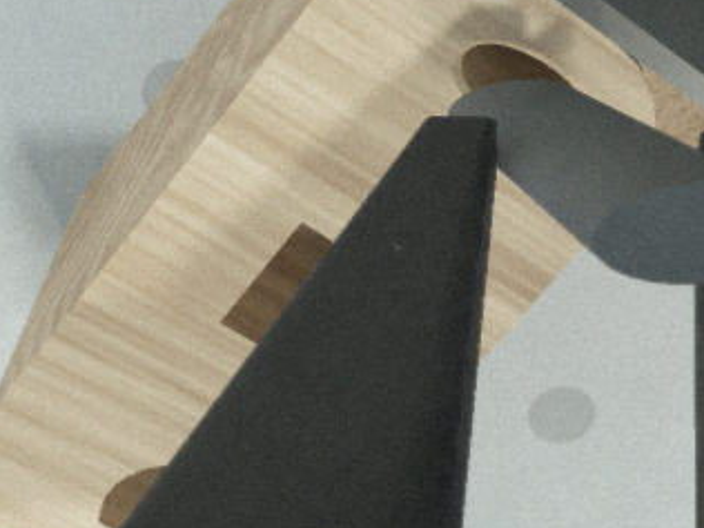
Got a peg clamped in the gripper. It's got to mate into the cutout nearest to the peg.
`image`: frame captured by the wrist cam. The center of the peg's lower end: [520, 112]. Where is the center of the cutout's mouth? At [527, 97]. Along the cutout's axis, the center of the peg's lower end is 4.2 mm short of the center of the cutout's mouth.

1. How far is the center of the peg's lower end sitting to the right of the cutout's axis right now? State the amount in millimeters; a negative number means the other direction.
-0.9
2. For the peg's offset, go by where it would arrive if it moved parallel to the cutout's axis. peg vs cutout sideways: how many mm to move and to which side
0.9 mm, right
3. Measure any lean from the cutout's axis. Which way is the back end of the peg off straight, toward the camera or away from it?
Toward the camera, by 16.0°.
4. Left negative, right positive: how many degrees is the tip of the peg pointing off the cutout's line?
-10.9°
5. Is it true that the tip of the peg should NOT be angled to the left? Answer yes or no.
yes
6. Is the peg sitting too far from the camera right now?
No
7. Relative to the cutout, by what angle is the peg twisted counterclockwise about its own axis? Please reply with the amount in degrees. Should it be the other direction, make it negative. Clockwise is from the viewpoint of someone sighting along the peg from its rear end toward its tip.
36.9
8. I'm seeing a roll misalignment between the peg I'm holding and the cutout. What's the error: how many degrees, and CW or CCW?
36.9° CCW
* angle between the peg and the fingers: 43.5°
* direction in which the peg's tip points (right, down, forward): [-0.27, -0.08, 0.96]
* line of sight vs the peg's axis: 14.6°
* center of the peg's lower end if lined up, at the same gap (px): [530, 116]
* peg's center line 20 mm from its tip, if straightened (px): [537, 219]
